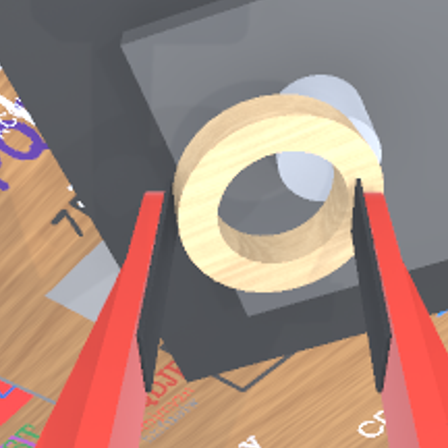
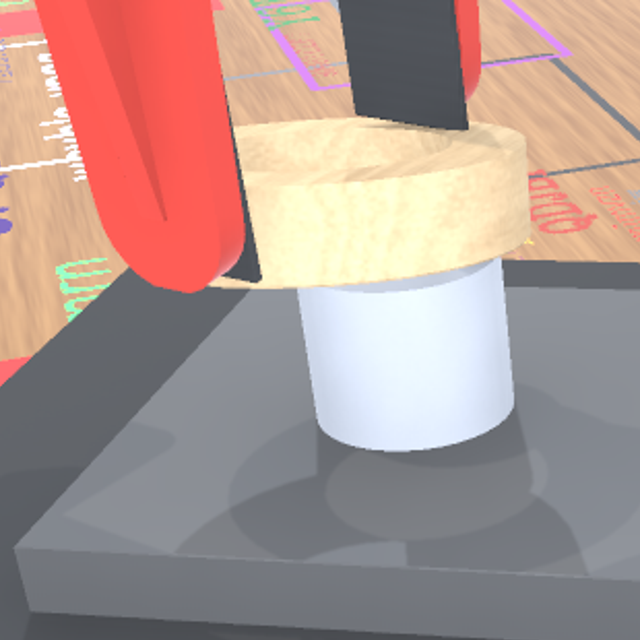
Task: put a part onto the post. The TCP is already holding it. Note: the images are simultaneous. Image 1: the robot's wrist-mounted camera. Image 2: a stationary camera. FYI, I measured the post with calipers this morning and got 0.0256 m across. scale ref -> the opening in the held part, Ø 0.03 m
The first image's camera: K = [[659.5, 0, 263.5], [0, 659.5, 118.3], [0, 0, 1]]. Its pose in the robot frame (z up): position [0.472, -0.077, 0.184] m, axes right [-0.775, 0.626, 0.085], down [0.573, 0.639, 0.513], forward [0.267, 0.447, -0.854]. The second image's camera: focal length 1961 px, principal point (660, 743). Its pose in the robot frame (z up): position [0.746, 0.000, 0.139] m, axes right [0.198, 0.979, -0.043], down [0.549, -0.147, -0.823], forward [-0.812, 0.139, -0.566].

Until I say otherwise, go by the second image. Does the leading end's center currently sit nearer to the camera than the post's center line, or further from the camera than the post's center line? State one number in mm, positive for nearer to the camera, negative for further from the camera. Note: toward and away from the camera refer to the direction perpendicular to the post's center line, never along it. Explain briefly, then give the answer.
The second image: leading end at (330, 242), post at (397, 253)
The first image: leading end at (272, 184), post at (329, 160)
Let g be the gap along the axis, d the offset away from the second image's camera, and s the offset to the right in the second image
s ≈ -7.7 mm
In the second image it looks 1.9 mm out along the axis: 0.94 g + 0.34 d + 0.01 s = 1.9
In the first image it looks -14.4 mm across the axis (right is positive): 0.94 d + 0.35 s = -14.4
Solving: g = 6.6 mm, d = -12.5 mm
Answer: 12.5
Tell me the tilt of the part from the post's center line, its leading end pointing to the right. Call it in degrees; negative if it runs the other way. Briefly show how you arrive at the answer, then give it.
Leading end at (330, 242)
10 mm back along its center line: (321, 154)
If it were straight, that would be at (318, 157)
The difference has a component of 3.2 px to the right
At about 8.86 px/mm, that's 3.2 / 8.86 = 0.4 mm
Its tail end leans asin(0.4 / 10) = 2° that way, so its leading end points to the left
Answer: -2
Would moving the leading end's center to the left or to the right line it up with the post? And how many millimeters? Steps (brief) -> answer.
Leading end at (330, 242), post at (397, 253)
Gap along the axis ≈ 6.6 mm
Pushed straight on, it lands at (338, 297)
Its miss has a component of 64.1 px to the left
Scale that way ≈ 8.3 px/mm
Offset = 64.1 / 8.3 = 7.7 mm
Answer: right, 7.7 mm
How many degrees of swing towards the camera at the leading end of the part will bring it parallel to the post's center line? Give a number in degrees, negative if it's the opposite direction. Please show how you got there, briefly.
Leading end at (330, 242)
10 mm back along its center line: (321, 154)
If it were straight, that would be at (318, 157)
The difference has a component of 4.0 px further from the camera
At about 2.72 px/mm, that's 4.0 / 2.72 = 1.5 mm
Its tail end leans asin(1.5 / 10) = 9° that way, so its leading end points nearer to the camera
Answer: -9
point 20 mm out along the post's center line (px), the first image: (345, 211)
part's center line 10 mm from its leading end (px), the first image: (283, 208)
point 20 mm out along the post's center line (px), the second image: (376, 90)
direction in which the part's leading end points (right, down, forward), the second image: [0.03, 0.90, 0.44]
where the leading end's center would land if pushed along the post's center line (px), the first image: (270, 167)
